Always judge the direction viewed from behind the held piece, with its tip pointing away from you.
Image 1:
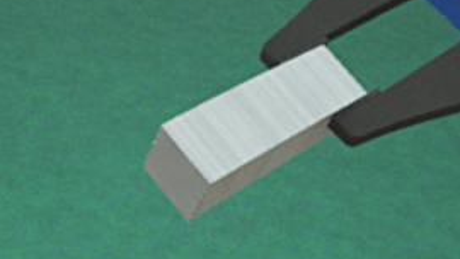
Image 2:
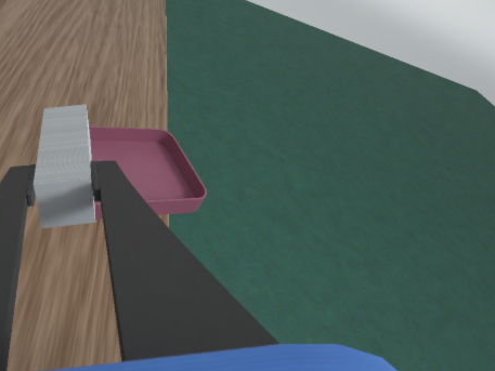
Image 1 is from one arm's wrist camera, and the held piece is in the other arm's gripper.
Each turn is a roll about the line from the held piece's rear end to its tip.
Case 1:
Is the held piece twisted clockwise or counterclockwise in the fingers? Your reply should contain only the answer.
Counterclockwise
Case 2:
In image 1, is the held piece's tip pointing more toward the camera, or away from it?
Toward
